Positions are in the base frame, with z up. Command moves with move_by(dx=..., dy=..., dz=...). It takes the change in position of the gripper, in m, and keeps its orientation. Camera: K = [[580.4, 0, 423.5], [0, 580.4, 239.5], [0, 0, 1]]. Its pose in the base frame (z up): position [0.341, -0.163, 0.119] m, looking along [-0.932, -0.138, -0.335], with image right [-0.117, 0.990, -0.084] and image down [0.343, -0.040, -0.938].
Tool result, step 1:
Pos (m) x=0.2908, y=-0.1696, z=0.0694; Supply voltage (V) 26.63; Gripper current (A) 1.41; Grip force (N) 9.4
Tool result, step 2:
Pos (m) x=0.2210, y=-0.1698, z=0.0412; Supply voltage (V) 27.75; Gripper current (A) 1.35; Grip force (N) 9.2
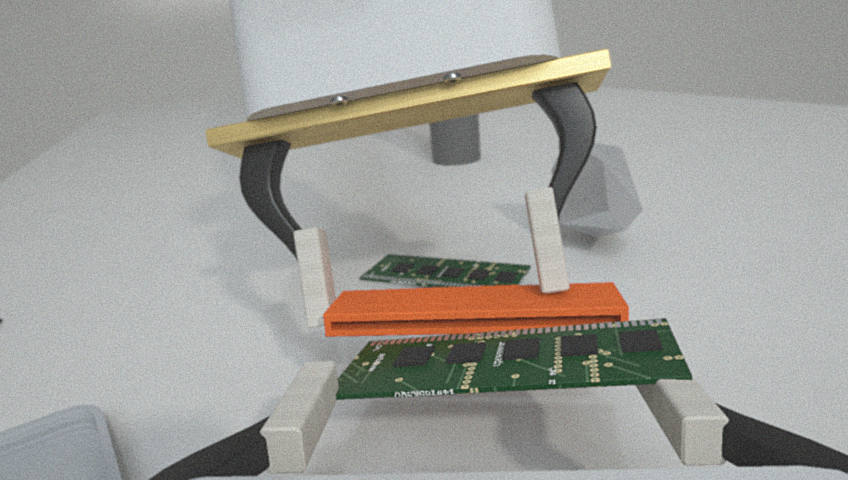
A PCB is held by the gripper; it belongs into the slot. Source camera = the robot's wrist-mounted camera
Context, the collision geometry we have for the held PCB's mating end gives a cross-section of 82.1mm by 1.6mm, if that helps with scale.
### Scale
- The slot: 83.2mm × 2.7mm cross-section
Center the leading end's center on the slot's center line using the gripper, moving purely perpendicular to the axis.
move_by(dx=-0.0002, dy=-0.0104, dz=0.0012)
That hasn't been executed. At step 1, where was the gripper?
x=0.2908, y=-0.1696, z=0.0694
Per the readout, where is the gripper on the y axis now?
-0.1698 m
